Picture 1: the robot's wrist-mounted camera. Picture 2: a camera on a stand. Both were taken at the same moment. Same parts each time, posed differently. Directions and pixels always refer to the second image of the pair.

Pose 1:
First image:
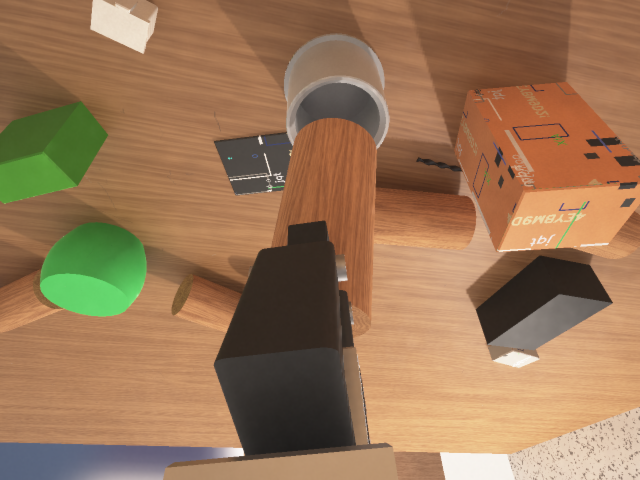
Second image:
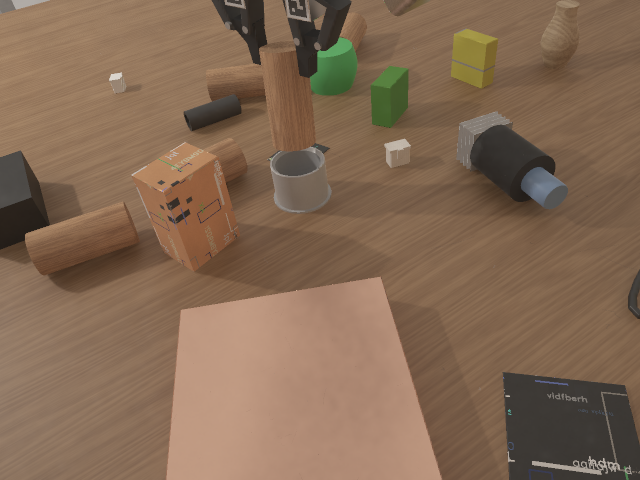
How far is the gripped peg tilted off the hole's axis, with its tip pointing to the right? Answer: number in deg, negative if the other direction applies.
-1.8
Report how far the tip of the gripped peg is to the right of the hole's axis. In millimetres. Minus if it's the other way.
0.0
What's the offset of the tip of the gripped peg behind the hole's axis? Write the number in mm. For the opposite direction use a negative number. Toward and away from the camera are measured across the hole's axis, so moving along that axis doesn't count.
2.7

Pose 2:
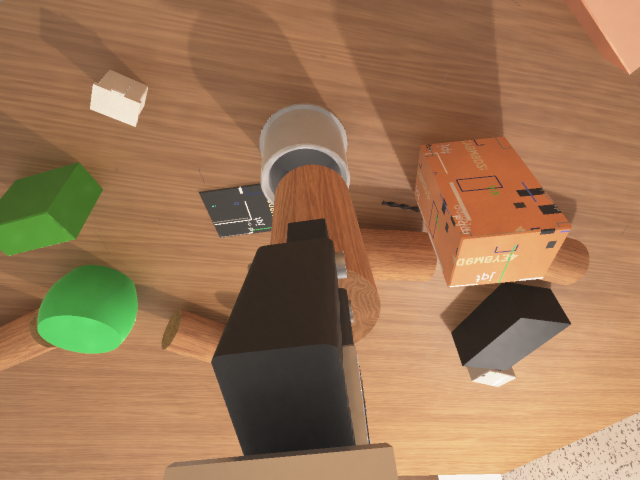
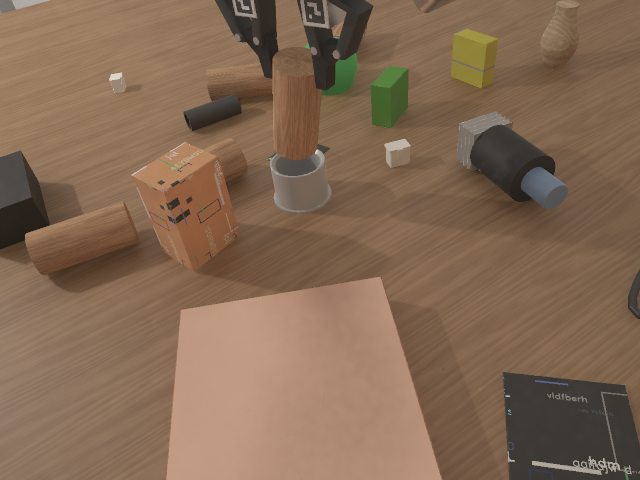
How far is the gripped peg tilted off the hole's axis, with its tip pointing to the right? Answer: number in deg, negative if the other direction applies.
-8.1
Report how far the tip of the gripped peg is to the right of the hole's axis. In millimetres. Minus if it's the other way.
0.5
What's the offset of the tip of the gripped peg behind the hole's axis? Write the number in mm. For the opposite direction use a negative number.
-4.4

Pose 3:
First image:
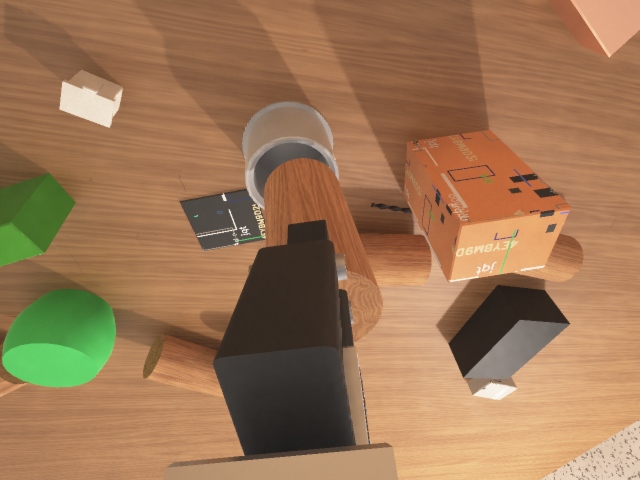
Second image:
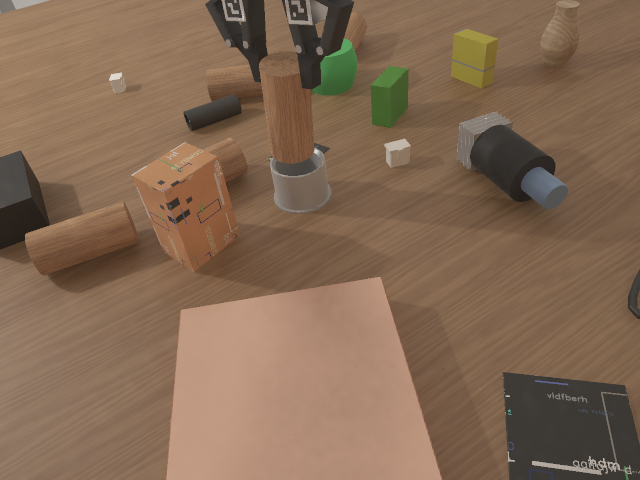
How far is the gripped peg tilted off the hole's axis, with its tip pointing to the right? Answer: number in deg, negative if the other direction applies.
-2.8
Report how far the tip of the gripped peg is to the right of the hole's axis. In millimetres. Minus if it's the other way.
-2.1
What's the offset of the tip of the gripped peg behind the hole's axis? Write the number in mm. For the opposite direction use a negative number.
-2.3

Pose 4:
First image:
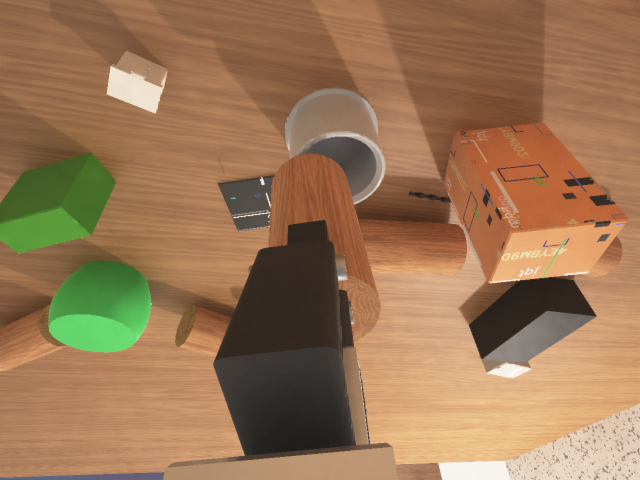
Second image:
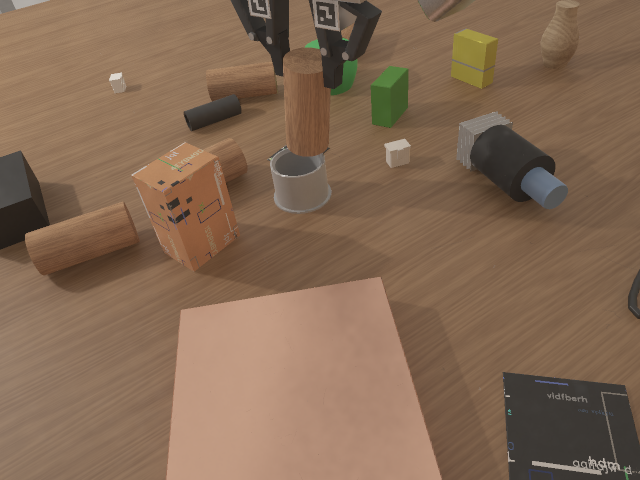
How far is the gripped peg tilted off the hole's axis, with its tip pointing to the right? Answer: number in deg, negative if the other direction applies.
-5.9
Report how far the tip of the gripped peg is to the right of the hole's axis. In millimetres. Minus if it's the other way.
8.9
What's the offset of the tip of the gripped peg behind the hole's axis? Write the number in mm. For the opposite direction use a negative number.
7.8

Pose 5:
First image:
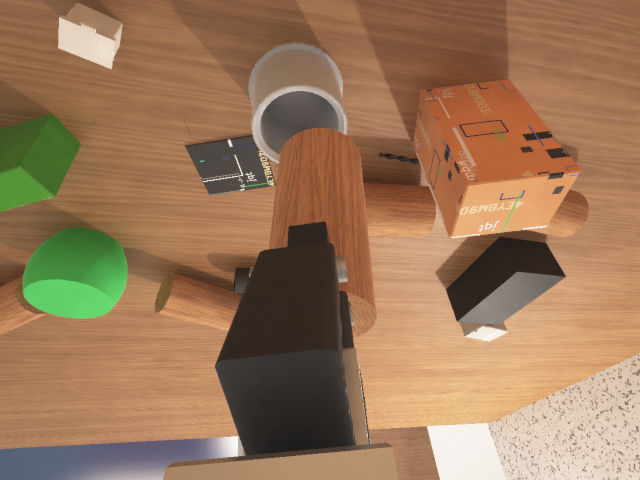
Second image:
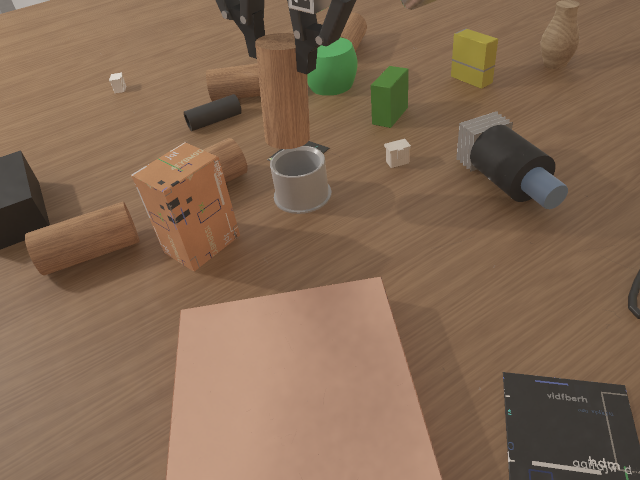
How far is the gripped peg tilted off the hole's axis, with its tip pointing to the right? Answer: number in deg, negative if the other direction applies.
-4.8
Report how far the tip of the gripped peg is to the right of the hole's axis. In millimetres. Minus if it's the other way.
-4.2
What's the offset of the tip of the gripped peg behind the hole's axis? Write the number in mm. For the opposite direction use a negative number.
-4.7
